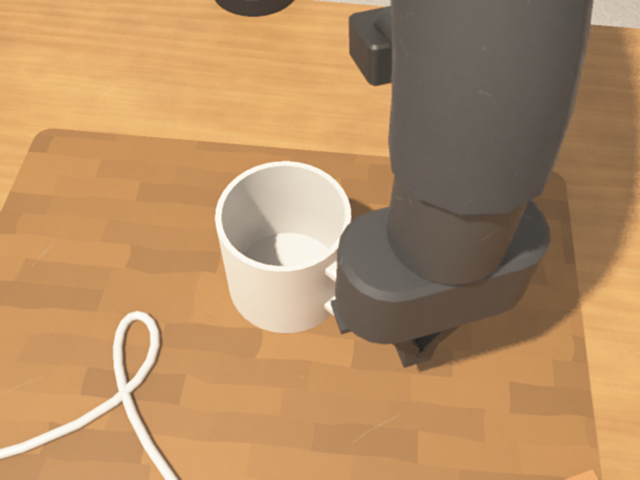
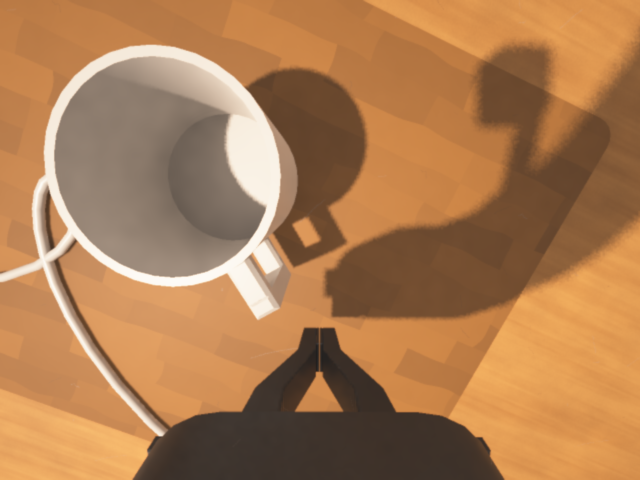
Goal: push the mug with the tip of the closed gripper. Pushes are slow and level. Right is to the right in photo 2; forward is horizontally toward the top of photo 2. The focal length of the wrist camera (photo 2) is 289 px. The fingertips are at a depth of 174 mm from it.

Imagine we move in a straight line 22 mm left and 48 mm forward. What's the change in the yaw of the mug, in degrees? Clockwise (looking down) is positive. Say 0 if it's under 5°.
0

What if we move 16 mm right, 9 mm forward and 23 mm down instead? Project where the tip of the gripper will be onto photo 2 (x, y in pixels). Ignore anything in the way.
(342, 310)

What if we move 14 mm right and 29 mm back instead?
(341, 383)

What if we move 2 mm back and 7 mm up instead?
(319, 351)
